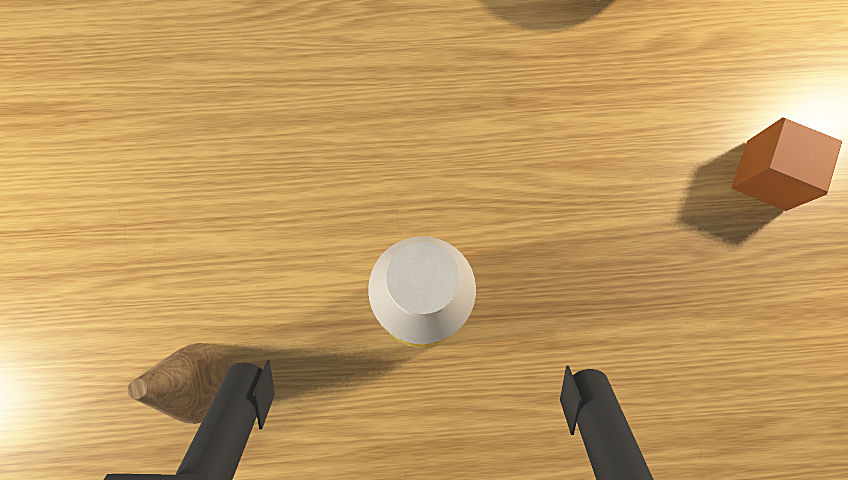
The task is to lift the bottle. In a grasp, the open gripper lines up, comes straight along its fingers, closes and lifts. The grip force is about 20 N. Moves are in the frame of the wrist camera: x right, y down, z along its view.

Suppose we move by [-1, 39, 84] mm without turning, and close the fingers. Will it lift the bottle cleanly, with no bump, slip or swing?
No

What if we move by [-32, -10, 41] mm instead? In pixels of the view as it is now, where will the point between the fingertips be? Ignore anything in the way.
[336, 325]

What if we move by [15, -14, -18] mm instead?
[471, 348]

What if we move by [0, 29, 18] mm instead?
[418, 449]

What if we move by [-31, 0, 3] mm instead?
[318, 377]
